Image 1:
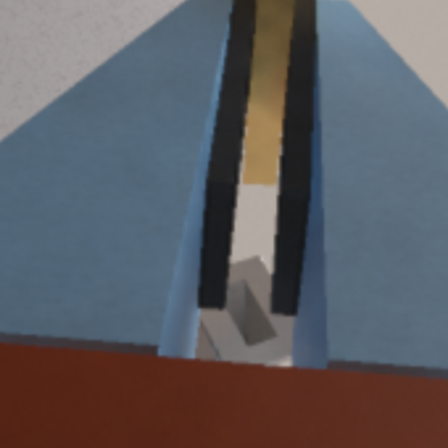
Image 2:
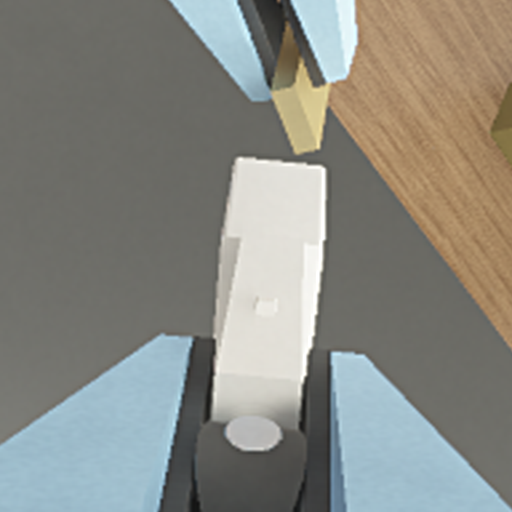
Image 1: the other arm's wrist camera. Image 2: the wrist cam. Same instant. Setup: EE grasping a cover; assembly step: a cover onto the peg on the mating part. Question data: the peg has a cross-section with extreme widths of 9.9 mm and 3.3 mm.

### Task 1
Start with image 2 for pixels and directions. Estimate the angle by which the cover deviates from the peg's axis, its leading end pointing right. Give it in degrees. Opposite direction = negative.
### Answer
-3
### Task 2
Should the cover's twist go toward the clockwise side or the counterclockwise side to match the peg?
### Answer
counterclockwise
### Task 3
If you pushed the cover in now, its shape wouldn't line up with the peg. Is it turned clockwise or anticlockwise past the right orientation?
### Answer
It's turned clockwise past it.
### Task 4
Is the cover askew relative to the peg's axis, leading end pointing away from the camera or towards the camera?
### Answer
away
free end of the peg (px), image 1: (260, 151)
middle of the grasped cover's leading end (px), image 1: (245, 311)
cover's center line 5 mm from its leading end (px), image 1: (247, 345)
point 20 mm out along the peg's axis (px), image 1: (248, 286)
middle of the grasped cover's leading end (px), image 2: (274, 225)
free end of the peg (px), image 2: (295, 120)
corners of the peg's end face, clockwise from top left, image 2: (270, 92), (294, 86), (319, 148), (295, 154)
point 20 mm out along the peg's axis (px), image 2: (278, 207)
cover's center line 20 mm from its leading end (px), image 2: (265, 316)
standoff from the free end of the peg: 24.0 mm
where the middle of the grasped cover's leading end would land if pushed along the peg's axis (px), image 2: (295, 120)
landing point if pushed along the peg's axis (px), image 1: (260, 151)
